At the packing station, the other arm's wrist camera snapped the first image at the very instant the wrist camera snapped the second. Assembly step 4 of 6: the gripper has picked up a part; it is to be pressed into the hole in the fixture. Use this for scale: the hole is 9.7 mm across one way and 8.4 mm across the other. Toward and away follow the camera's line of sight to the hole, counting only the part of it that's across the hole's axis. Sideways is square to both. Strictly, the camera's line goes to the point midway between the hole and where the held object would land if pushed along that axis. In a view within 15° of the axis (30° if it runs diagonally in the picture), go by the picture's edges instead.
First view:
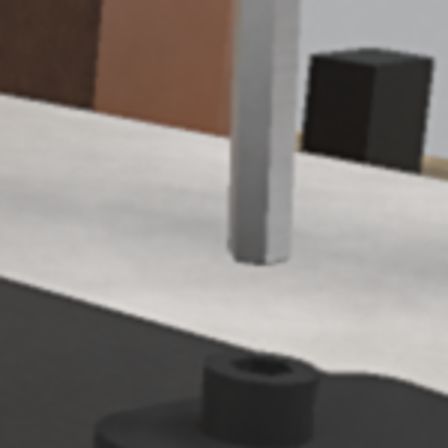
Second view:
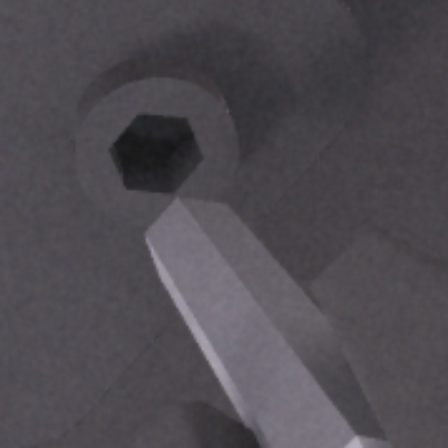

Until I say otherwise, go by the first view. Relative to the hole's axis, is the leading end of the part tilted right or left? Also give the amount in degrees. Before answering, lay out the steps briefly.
Leading end at (258, 257)
30 mm back along its center line: (265, 48)
If it were straight, that would be at (280, 45)
The difference has a component of 14.6 px left
At about 7.32 px/mm, that's 14.6 / 7.32 = 2.0 mm
Its back end leans asin(2.0 / 30) = 4° that way, so its leading end points right
So: 4° right
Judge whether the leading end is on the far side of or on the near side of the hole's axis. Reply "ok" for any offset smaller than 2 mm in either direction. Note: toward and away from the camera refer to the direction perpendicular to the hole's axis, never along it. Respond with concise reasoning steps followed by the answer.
The first view: leading end at (258, 257), hole at (262, 366)
The second view: leading end at (192, 239), hole at (155, 154)
Let g be the gap along the axis, d the offset away from the first view's camera, and s the offset to the right in the first view
s ≈ -2.1 mm
In the first view it looks 15.3 mm out along the axis: 0.96 g + 0.27 d = 15.3
In the second view it looks 9.0 mm out along the axis: 0.3 g + 0.94 d - 0.16 s = 9.0
Solving: g = 14.7 mm, d = 4.5 mm
So: far side
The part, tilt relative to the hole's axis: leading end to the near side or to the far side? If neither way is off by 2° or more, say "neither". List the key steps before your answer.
If it were straight, the part would be seen about 78° from end-on
It's seen about 71° from end-on
Its back end leans 78 - 71 = 7° to the near side, so its leading end points to the far side
So: far side
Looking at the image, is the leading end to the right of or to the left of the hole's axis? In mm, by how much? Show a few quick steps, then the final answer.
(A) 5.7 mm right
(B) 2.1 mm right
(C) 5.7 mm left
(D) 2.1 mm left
Leading end at (258, 257), hole at (262, 366)
Gap along the axis ≈ 14.6 mm
Pushed straight in, it lands at (248, 356)
Its miss has a component of 14.9 px left
Scale that way ≈ 7.05 px/mm
Offset = 14.9 / 7.05 = 2.1 mm
So: D
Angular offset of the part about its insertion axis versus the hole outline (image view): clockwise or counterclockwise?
clockwise
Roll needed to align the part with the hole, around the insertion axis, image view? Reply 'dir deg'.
ccw 3
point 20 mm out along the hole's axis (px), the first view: (277, 227)
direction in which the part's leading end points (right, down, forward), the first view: [-0.03, 0.93, 0.35]
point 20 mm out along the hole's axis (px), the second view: (171, 215)
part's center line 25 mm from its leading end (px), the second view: (238, 304)
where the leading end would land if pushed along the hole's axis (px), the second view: (179, 193)
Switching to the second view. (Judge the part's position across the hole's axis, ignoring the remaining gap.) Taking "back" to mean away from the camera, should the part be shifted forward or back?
forward
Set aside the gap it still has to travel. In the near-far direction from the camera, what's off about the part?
It's too far from the camera.
